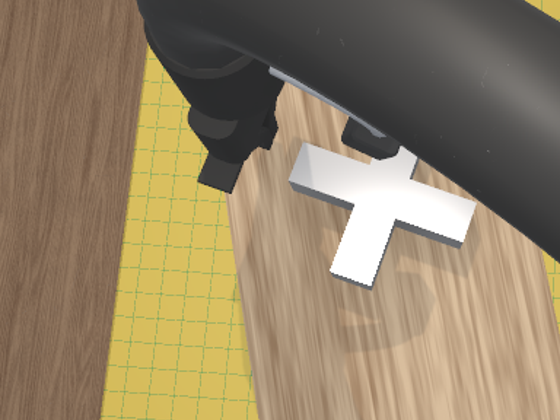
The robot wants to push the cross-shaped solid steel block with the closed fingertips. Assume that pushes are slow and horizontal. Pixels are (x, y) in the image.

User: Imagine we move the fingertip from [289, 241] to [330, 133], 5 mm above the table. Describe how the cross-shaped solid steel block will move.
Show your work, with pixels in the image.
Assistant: In the image, it goes mostly up.
The center of mass is at [382, 196].
The push's line passes left of the center of mass.
Pushing up, left of the center of mass, turns it clockwise.
Answer: It slides, and turns clockwise by about 40° (seen from above).
